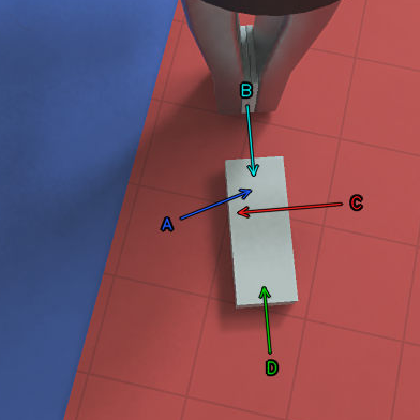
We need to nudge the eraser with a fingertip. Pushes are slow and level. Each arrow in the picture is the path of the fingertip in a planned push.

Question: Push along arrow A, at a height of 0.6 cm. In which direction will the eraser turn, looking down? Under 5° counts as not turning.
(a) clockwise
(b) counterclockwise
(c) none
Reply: a
